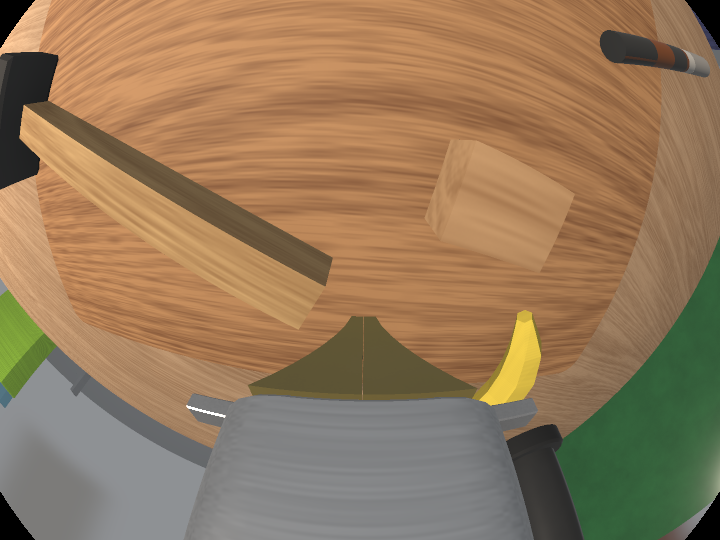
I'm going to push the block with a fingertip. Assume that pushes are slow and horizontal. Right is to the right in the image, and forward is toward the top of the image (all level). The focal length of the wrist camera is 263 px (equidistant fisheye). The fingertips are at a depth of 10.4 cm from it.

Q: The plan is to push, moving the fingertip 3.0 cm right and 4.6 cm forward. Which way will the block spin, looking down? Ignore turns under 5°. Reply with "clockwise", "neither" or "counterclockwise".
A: clockwise

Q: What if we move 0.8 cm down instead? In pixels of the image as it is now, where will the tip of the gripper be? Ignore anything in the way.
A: [363, 314]

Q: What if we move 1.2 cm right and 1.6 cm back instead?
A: [391, 354]

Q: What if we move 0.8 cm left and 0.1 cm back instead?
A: [342, 328]

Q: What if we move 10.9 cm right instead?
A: [574, 316]
